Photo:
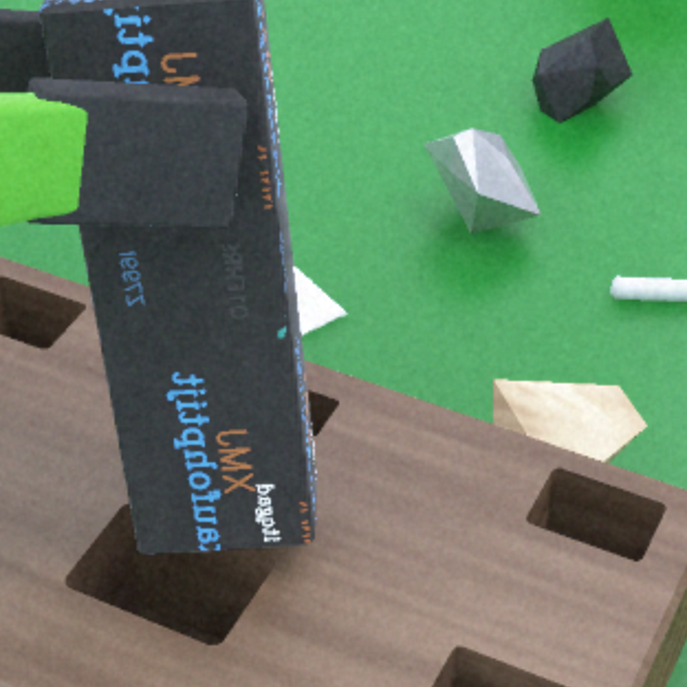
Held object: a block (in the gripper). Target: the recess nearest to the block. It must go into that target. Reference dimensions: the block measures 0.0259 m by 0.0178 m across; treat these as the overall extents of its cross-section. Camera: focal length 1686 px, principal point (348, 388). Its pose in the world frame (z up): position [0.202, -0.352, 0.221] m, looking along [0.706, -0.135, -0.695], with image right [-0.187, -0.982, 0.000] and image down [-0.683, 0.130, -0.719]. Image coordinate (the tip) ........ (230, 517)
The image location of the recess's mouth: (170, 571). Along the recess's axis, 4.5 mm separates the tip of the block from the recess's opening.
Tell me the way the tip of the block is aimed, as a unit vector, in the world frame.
[-0.22, -0.04, -0.98]

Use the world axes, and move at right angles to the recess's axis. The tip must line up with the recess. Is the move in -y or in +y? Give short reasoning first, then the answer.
Move right ≈ -9.6 mm, along [-0.06, -1.00, 0.00]
Move away from the camera ≈ -5.6 mm, along [1.00, -0.06, 0.00]
y: -9.6 × -1.0 + -5.6 × -0.06 = 9.9 mm
=> +y

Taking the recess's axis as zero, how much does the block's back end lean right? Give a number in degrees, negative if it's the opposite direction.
-3

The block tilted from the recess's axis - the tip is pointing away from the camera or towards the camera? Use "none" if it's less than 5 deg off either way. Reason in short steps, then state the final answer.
If it were straight, the block would be seen about 42° from end-on
It's seen about 54° from end-on
Its back end leans 54 - 42 = 12° away from the camera, so its tip points towards the camera
=> towards

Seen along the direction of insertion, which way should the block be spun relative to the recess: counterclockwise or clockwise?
It should be spun clockwise.

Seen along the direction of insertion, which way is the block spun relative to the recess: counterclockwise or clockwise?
It's spun counterclockwise.

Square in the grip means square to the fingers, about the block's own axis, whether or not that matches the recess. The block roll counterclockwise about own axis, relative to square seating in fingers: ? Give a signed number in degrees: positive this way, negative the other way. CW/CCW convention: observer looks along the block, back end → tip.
-21

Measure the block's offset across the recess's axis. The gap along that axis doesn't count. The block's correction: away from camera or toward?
Toward the camera.

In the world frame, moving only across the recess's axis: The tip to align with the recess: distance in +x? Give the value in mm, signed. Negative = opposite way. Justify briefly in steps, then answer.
Move right ≈ -9.6 mm, along [-0.06, -1.00, 0.00]
Move away from the camera ≈ -5.6 mm, along [1.00, -0.06, 0.00]
x: -9.6 × -0.06 + -5.6 × 1.0 = -5.0 mm
=> -5.0

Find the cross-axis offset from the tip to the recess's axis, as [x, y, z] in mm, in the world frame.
[-5.0, 9.9, 0.0]
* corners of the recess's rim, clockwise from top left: (126, 500), (279, 558), (218, 649), (59, 584)
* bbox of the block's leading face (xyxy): [144, 481, 311, 554]
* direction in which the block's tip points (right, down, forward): [0.08, 0.84, 0.53]
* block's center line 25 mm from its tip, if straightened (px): (221, 397)
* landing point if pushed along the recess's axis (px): (231, 536)
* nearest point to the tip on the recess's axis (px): (168, 551)
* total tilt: 13 deg
